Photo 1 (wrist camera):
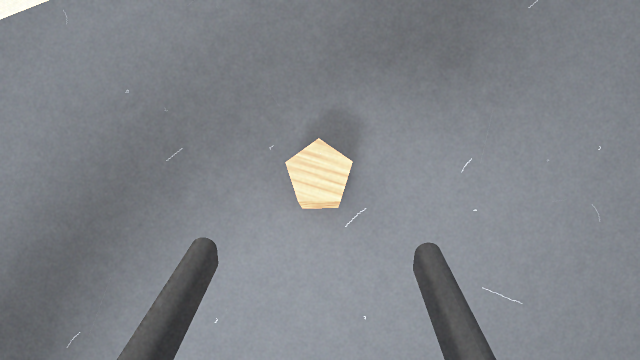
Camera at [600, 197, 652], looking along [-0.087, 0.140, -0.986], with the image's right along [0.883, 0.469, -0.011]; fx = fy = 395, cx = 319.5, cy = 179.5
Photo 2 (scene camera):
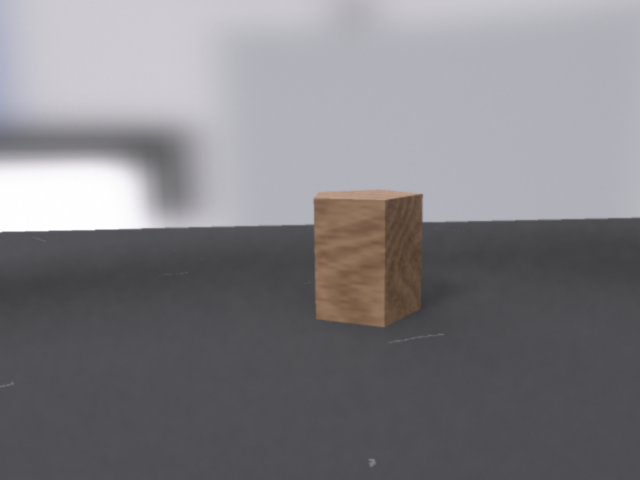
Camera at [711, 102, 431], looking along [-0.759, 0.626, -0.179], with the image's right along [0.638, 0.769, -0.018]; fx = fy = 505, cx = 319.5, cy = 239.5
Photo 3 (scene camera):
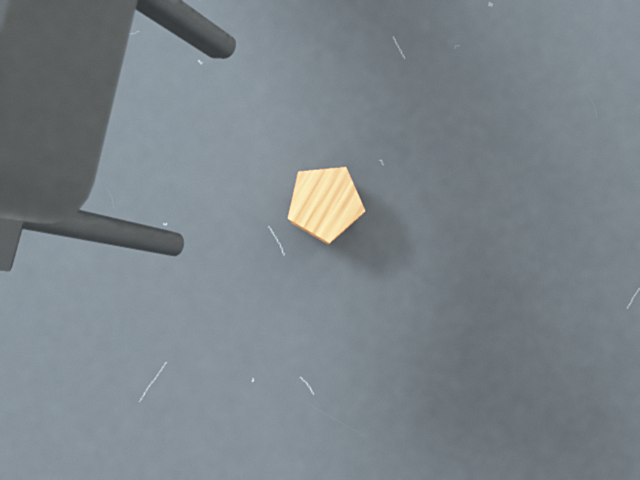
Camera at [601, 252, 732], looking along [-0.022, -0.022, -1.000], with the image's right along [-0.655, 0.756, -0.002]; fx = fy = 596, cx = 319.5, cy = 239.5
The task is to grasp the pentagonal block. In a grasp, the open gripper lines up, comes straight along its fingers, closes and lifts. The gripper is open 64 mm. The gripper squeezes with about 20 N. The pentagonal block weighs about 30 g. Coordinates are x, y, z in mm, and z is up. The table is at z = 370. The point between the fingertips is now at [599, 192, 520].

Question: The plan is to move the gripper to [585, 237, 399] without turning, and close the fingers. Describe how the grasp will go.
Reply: It's held firmly, and lifts cleanly.

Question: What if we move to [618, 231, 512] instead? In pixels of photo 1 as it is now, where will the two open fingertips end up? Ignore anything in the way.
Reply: [324, 181] and [503, 185]
